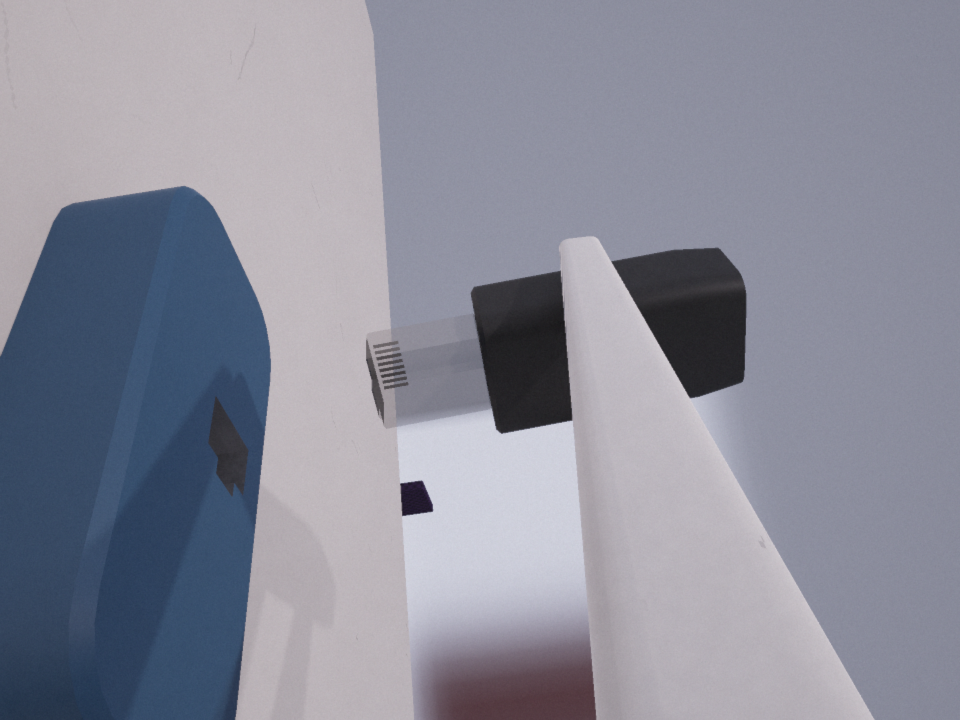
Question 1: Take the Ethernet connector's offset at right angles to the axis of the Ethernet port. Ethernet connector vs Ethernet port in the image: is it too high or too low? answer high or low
high

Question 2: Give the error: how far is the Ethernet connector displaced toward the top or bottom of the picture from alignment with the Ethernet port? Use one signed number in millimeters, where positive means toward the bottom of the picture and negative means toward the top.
-6 mm

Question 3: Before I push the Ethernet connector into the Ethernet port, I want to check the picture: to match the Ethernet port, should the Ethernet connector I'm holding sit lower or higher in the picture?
lower

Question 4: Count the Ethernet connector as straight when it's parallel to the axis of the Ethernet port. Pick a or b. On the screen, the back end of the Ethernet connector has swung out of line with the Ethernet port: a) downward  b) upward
b

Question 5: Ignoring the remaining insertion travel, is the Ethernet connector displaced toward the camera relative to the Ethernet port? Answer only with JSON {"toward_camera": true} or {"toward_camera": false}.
{"toward_camera": false}

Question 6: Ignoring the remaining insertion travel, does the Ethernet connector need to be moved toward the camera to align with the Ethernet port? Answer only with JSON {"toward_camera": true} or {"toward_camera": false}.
{"toward_camera": true}

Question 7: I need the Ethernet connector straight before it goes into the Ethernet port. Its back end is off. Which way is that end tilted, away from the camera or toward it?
Away from the camera.
